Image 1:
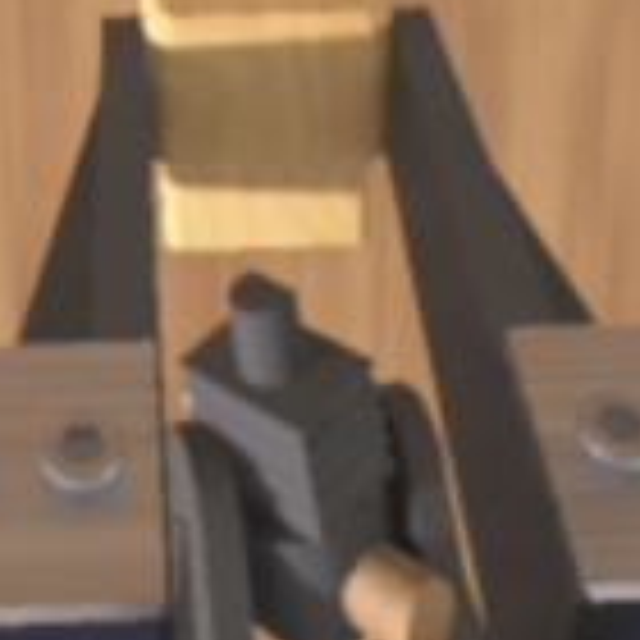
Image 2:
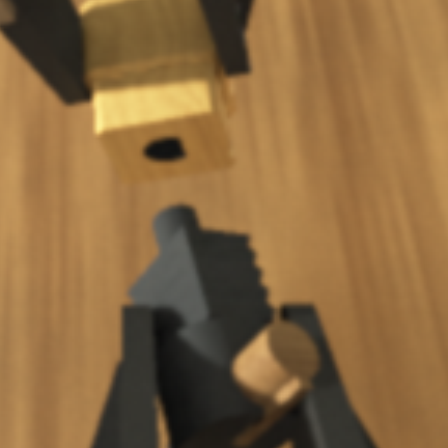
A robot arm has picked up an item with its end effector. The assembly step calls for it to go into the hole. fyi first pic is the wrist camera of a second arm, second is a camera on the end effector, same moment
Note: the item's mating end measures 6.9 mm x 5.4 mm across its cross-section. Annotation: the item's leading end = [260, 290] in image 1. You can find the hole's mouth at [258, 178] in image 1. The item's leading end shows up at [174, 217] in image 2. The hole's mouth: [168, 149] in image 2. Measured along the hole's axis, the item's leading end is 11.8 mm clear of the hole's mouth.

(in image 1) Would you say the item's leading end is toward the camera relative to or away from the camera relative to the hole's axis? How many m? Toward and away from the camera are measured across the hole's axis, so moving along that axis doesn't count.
Toward, 0.0012 m
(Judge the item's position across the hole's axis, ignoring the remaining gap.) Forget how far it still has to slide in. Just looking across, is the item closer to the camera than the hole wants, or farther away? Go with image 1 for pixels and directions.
closer
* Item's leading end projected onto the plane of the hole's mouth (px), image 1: [260, 186]
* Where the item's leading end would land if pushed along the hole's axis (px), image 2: [167, 146]
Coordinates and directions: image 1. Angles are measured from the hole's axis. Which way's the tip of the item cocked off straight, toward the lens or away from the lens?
Away
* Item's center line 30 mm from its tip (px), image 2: [231, 418]
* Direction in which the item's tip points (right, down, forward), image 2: [-0.19, -0.68, 0.70]
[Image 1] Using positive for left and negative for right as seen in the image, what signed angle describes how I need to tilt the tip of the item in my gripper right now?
-10°
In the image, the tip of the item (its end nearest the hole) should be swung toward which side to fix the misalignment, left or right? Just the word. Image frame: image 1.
right
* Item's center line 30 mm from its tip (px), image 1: [313, 556]
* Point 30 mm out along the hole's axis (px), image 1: [257, 430]
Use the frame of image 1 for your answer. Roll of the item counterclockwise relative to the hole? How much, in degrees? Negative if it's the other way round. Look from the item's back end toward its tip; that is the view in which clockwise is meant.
-42
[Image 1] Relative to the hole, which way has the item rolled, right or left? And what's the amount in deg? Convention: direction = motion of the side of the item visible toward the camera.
Right, 42°
